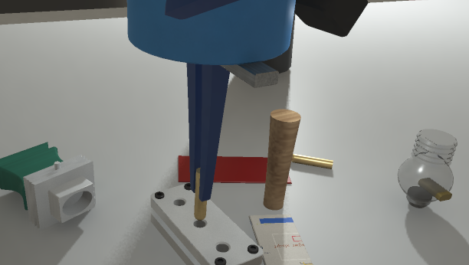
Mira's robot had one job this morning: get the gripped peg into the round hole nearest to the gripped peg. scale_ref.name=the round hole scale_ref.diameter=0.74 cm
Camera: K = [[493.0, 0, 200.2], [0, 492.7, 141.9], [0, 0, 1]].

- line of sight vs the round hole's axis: 53 degrees
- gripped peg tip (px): (199, 219)

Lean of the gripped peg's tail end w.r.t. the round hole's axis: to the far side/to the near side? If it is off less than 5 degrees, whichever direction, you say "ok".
ok

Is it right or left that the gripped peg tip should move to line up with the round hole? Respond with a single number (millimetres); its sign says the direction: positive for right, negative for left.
0.0
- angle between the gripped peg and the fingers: 0 degrees
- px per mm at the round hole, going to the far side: 1.0
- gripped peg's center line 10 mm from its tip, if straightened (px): (200, 205)
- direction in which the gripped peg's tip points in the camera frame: [-0.04, 0.88, 0.47]
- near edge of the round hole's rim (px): (199, 226)
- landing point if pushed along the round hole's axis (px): (199, 222)
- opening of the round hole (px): (199, 222)
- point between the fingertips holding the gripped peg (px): (200, 195)
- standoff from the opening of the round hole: 2.7 mm
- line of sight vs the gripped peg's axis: 53 degrees
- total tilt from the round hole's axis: 0 degrees
